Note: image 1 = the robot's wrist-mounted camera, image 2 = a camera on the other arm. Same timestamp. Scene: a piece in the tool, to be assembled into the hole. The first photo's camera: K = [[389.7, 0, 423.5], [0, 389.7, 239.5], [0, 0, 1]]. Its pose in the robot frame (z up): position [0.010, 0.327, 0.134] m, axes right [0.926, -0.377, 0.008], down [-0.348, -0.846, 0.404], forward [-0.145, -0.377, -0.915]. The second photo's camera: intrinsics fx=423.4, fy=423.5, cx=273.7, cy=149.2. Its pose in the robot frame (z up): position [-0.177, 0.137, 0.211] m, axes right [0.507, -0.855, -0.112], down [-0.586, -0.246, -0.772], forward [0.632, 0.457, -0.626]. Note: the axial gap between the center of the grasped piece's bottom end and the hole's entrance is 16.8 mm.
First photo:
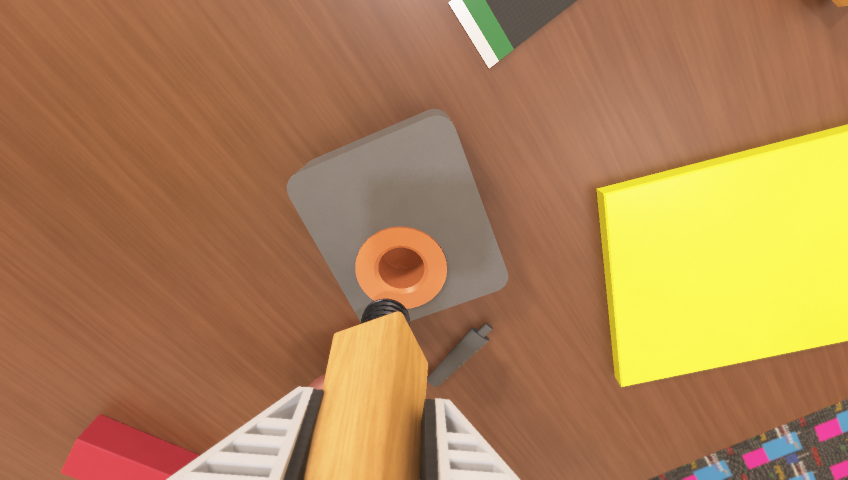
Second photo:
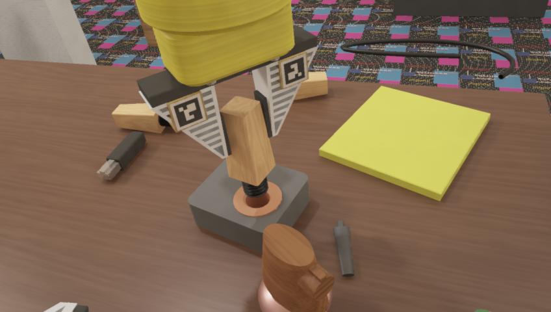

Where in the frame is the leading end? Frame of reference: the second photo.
(256, 189)
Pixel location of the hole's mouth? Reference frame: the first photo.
(401, 270)
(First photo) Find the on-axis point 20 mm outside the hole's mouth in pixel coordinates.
(398, 300)
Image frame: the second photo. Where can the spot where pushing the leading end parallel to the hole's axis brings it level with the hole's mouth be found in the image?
(259, 207)
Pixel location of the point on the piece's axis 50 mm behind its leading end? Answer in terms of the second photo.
(243, 125)
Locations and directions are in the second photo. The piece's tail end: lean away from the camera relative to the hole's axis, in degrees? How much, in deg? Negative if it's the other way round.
-0.1
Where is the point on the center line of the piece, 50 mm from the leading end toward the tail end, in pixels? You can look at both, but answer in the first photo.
(366, 456)
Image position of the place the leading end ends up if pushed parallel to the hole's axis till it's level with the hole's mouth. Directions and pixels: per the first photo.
(390, 291)
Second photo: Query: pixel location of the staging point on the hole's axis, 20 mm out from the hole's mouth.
(253, 175)
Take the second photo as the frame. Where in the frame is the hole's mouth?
(257, 197)
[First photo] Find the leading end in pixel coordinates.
(386, 317)
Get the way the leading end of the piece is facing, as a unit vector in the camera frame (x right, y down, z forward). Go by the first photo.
[-0.01, -0.40, 0.91]
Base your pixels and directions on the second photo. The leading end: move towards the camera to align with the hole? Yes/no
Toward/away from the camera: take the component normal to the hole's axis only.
no
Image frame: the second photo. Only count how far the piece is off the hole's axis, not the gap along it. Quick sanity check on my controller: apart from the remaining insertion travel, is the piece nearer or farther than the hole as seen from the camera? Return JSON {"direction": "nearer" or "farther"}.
{"direction": "nearer"}
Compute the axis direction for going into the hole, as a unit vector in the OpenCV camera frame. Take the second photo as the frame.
[0.11, 0.77, 0.63]
